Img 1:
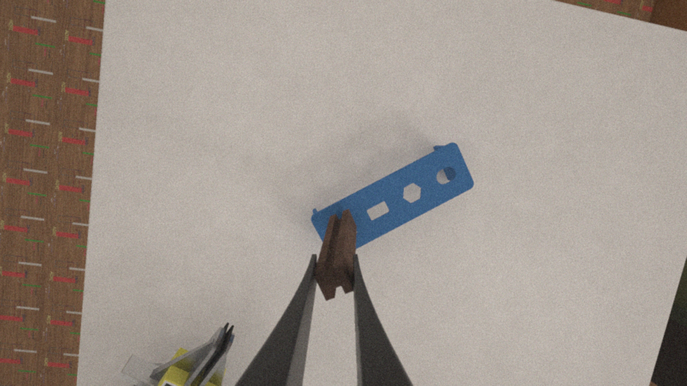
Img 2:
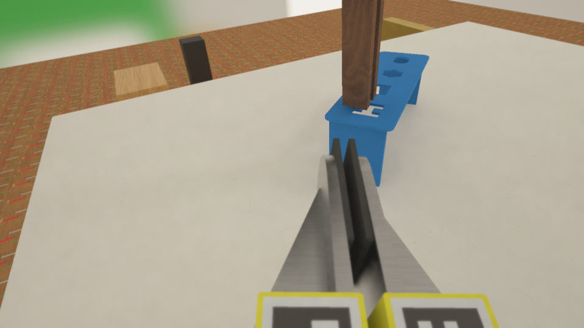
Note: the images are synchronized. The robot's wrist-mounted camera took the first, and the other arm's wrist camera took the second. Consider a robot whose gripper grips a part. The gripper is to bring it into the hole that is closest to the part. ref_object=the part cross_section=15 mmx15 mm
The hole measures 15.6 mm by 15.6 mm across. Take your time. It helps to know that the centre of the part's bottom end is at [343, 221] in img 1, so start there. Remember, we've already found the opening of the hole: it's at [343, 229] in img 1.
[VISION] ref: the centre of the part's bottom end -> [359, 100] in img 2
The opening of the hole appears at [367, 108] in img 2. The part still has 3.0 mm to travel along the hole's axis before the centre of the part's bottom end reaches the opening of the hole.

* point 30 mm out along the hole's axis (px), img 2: [372, 57]

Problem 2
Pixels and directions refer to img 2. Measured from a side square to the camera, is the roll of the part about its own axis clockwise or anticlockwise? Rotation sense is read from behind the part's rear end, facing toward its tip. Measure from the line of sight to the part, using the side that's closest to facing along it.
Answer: clockwise
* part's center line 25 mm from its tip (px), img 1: [341, 232]
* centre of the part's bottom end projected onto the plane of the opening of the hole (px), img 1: [343, 220]
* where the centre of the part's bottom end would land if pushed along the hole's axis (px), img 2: [358, 105]

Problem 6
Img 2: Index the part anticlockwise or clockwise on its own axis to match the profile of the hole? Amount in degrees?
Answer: 3° anticlockwise

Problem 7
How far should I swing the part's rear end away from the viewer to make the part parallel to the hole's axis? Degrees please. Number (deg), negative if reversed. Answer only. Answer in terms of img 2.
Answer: 11

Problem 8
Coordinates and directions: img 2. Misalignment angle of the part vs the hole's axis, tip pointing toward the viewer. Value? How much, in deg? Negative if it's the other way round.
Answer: -11
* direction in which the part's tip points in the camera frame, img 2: [0.12, 0.68, 0.72]

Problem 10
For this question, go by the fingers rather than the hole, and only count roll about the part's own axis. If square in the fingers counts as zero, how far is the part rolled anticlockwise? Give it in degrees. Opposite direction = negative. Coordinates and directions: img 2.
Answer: 23
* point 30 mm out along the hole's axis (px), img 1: [348, 239]

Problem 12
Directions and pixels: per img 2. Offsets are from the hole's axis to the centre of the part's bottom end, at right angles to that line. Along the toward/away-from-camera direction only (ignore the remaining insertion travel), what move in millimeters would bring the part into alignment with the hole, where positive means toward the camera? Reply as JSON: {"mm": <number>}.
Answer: {"mm": 4.0}

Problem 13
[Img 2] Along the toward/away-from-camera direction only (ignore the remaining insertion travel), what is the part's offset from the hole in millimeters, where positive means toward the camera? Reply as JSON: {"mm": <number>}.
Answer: {"mm": -4.0}
